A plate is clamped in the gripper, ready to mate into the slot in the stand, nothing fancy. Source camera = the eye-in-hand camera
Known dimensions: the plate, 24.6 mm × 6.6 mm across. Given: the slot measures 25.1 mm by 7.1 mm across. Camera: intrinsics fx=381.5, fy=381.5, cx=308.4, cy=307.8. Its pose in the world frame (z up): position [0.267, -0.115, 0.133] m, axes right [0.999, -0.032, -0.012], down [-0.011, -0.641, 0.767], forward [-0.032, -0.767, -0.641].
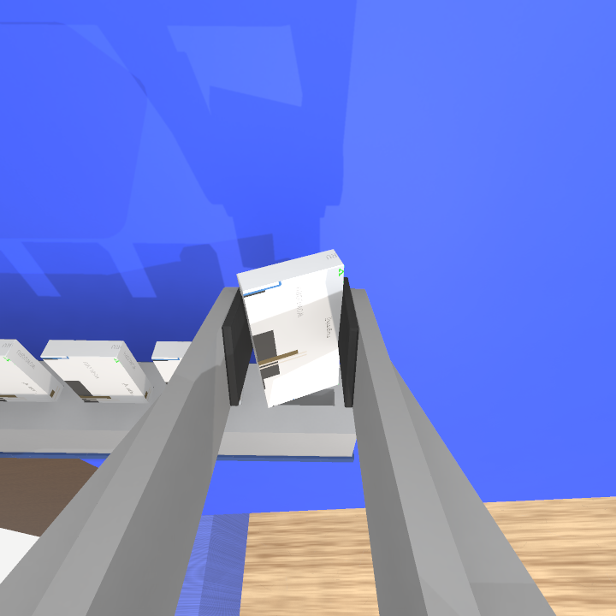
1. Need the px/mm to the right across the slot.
2.6
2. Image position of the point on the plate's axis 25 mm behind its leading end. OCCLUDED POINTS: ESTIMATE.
(296, 342)
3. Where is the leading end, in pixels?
(300, 388)
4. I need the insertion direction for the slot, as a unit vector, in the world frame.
[-0.04, -1.00, 0.00]
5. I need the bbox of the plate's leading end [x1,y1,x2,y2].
[263, 369, 338, 408]
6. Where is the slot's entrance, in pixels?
(302, 396)
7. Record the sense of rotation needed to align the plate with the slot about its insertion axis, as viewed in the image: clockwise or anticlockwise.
clockwise
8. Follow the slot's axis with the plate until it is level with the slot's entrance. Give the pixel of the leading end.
(301, 413)
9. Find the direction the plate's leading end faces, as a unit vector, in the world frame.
[0.00, -1.00, 0.05]
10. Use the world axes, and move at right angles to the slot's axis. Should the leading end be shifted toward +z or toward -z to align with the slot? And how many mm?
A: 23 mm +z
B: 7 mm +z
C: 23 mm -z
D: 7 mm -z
D
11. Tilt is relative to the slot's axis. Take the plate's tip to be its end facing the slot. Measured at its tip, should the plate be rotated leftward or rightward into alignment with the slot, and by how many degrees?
Leftward, 2°
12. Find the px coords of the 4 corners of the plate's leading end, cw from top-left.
(263, 391), (330, 369), (338, 384), (268, 408)
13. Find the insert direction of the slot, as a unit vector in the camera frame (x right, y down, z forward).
[0.00, 0.64, 0.77]
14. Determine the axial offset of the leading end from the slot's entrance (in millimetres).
20
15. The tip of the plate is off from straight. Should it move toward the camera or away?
away
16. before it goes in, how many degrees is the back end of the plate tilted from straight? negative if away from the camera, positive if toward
-3°
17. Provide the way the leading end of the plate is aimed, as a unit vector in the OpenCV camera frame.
[0.03, 0.68, 0.74]
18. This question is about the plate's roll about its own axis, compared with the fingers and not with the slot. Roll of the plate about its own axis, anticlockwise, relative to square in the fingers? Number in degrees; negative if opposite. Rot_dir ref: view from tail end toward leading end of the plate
21
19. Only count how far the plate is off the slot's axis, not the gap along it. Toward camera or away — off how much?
7 mm toward the camera.
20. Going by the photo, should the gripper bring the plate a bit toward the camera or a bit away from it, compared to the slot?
A bit away from the camera, 7 mm.
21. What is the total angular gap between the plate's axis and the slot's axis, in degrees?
3
